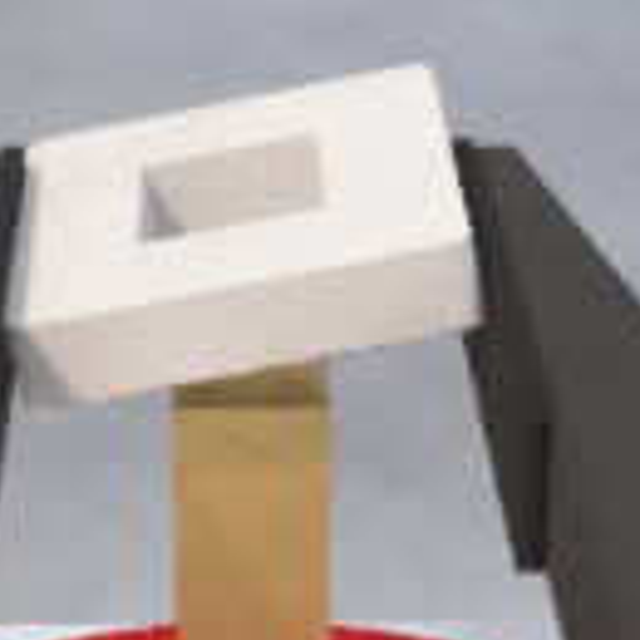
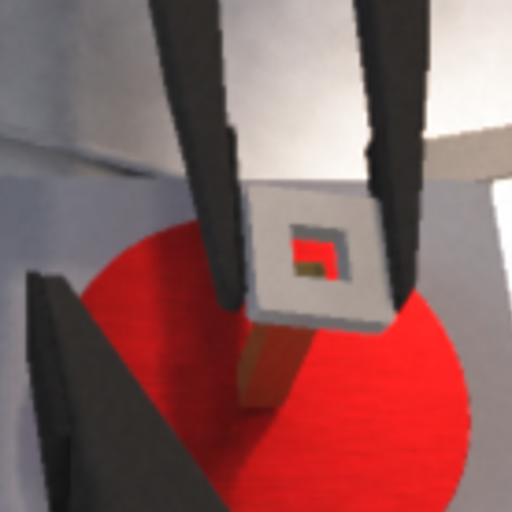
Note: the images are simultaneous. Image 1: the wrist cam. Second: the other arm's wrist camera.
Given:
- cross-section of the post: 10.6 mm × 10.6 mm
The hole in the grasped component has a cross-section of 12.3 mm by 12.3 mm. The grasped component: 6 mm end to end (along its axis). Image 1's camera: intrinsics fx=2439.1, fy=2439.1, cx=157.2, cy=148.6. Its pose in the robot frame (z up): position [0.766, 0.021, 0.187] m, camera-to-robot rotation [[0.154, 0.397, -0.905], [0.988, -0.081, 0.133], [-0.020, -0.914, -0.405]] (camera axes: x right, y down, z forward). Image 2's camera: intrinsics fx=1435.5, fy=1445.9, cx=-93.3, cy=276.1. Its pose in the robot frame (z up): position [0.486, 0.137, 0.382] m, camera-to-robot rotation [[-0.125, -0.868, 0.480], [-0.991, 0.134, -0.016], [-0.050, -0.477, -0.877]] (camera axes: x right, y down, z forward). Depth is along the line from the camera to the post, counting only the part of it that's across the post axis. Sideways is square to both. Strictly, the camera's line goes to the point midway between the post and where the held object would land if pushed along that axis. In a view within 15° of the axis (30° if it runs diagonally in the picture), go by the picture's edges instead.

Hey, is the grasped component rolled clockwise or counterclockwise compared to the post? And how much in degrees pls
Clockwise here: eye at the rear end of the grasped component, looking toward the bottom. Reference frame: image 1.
0°
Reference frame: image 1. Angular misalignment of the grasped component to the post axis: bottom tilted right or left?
right
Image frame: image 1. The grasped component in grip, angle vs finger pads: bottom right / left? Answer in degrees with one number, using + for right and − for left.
12
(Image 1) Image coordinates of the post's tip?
(250, 349)
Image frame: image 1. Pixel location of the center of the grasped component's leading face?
(249, 268)
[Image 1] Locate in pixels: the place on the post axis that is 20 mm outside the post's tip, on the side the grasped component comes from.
(248, 76)
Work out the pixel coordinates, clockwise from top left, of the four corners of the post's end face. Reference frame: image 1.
(194, 323), (303, 322), (308, 375), (194, 377)
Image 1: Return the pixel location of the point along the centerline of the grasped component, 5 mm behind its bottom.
(233, 202)
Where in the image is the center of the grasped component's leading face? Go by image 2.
(308, 266)
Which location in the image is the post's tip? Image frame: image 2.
(303, 279)
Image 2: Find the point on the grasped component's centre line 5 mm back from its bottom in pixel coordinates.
(318, 255)
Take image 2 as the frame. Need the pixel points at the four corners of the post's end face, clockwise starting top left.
(284, 263), (319, 263), (323, 295), (286, 294)
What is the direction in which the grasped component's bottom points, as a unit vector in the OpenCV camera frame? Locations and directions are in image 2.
[-0.15, 0.46, 0.88]
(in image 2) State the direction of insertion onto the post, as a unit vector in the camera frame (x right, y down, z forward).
[0.05, 0.48, 0.88]
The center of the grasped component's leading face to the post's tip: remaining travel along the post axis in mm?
6.0 mm
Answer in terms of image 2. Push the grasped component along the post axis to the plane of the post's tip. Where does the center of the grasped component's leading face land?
(303, 280)
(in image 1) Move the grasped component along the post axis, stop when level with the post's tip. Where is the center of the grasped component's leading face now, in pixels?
(249, 347)
